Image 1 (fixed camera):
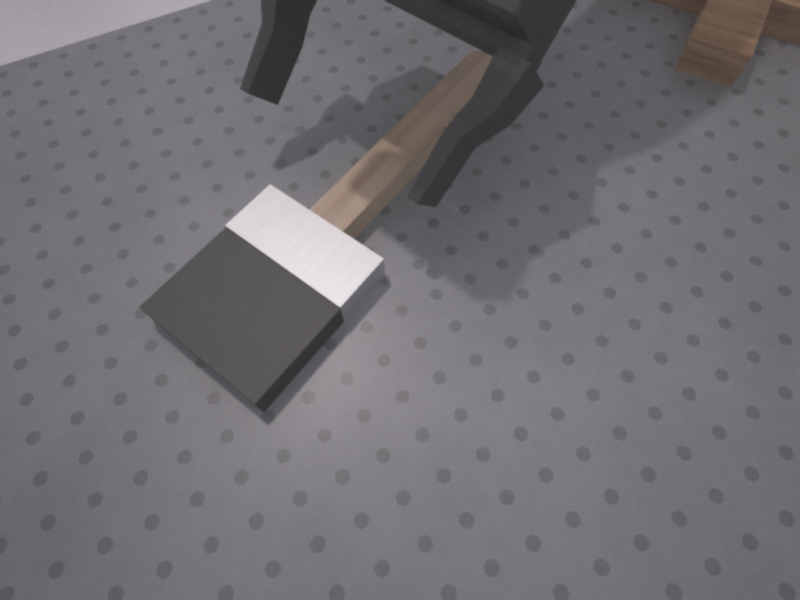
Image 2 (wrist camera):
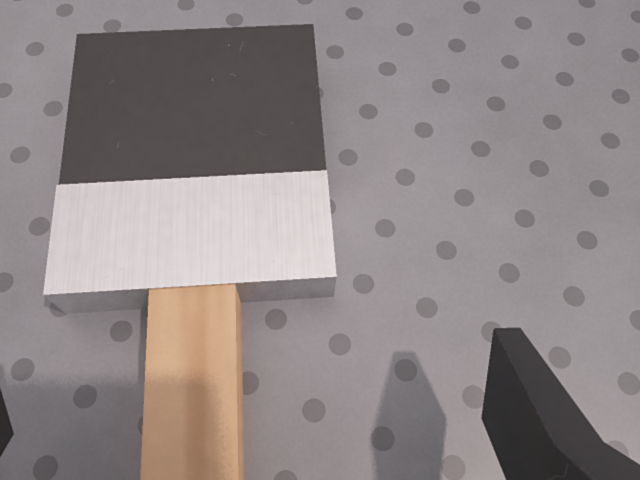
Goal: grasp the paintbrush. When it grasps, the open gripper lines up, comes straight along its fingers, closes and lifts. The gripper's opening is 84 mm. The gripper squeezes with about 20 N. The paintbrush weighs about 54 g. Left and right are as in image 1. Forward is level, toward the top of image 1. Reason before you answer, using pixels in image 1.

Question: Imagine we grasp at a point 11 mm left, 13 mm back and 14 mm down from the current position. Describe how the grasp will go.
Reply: Open fingertips: (244, 146) and (389, 248)
Their height above the table: 12 mm
Way in: clear.
The fingers overlap it by 12 mm from their tips.
Width at the pads: 18 mm
Once gripped, the pads press on it head-on.
Weight: about 54 g
Center of mass: (327, 229)
The pads can hold that.
Answer: It's held firmly, and lifts cleanly.
